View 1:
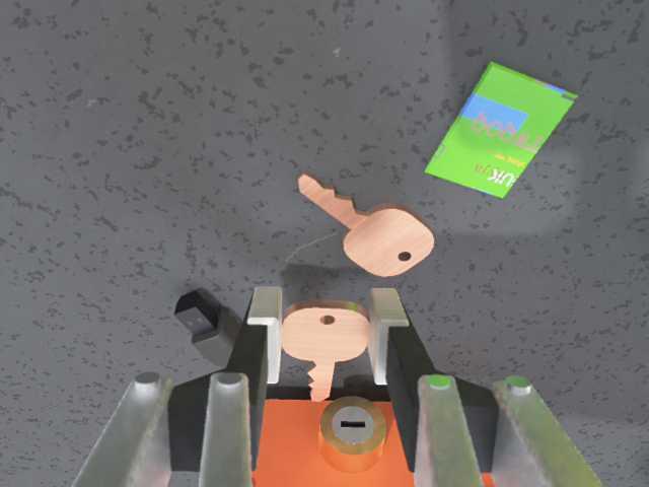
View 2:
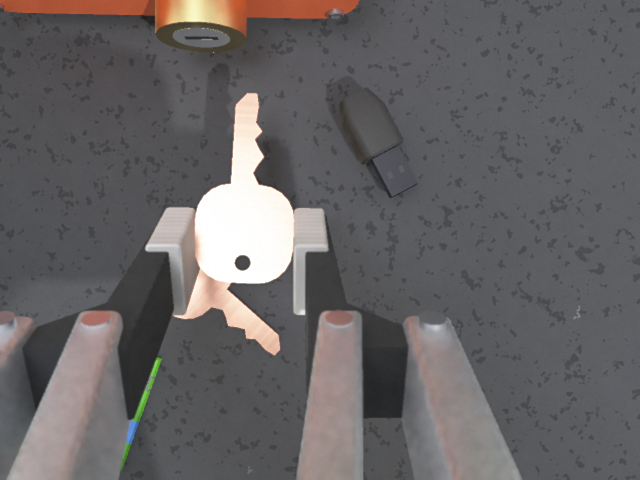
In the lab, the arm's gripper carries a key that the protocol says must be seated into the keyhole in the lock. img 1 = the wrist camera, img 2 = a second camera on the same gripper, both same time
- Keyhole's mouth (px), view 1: [353, 424]
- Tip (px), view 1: [315, 398]
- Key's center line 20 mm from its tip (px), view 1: [321, 361]
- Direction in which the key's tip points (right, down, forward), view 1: [-0.08, 0.71, 0.70]
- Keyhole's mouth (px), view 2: [201, 37]
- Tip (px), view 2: [252, 94]
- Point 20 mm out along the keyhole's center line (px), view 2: [201, 120]
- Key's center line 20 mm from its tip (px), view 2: [248, 176]
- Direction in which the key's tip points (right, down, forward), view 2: [0.05, -1.00, 0.06]
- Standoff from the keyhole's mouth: 13 mm
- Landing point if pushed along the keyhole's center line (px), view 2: [252, 39]
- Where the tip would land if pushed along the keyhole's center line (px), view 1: [314, 422]
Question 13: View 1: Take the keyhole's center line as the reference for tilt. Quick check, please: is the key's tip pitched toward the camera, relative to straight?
No
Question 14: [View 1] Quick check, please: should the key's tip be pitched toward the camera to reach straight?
Yes
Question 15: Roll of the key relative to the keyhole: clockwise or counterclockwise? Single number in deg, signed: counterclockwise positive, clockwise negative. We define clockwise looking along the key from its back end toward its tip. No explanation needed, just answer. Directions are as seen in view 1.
0.8
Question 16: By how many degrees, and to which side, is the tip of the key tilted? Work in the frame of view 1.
3.1° to the left
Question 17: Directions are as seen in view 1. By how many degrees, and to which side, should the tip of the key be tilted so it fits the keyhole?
3.1° to the right
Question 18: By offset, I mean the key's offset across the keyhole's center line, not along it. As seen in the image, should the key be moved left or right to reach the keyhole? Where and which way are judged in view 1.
Right
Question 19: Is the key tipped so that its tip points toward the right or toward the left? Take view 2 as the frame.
Its tip points toward the right.
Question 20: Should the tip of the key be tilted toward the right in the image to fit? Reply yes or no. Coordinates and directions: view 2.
no
